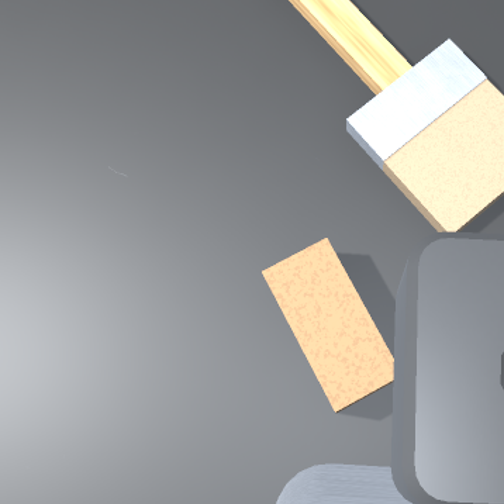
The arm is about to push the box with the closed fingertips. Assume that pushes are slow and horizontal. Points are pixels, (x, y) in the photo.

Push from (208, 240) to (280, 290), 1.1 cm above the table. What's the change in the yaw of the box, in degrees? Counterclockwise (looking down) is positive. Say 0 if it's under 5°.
0
